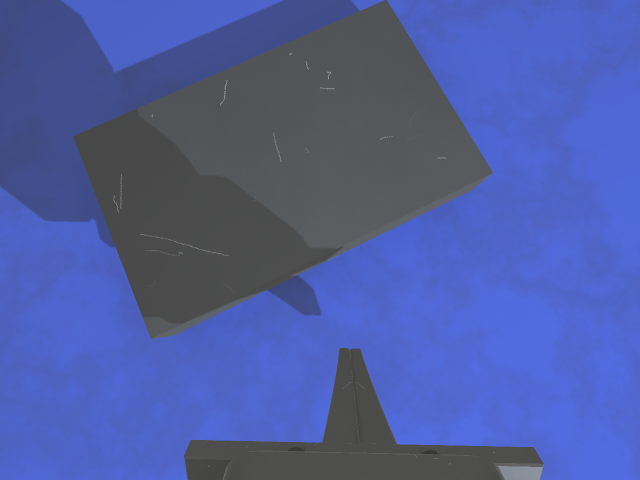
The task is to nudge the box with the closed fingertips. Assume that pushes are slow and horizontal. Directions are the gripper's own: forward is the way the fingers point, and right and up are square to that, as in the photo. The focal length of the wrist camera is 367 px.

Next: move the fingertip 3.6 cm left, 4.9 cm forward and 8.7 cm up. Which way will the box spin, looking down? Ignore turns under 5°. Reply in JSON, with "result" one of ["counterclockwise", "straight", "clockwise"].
{"result": "straight"}
